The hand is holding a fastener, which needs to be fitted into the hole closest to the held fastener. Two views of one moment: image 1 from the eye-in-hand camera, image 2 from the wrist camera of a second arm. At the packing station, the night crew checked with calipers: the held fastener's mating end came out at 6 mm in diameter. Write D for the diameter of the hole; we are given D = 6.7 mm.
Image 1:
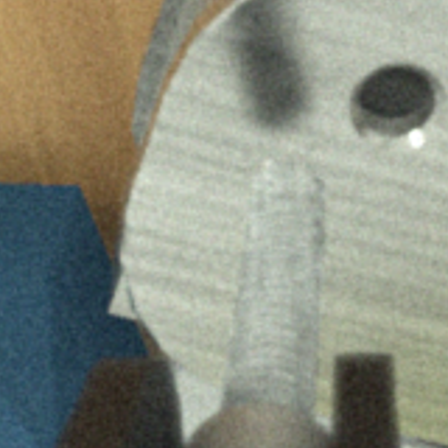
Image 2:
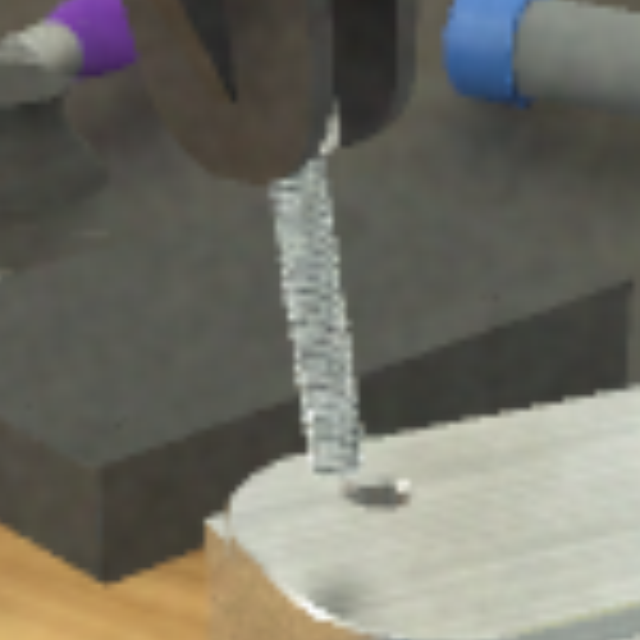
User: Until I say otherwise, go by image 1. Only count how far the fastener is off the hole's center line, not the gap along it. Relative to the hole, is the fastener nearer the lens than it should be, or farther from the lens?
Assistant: Farther

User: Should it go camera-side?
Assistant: Yes.

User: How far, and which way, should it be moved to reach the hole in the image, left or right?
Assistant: 10.1 mm right

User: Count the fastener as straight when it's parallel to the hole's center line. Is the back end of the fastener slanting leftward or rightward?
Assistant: It slants leftward.

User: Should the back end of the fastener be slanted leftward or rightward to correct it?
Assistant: It should be slanted rightward.

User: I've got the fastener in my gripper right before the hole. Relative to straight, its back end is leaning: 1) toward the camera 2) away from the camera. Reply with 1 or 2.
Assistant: 1

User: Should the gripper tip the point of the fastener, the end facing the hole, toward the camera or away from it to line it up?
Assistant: Toward the camera
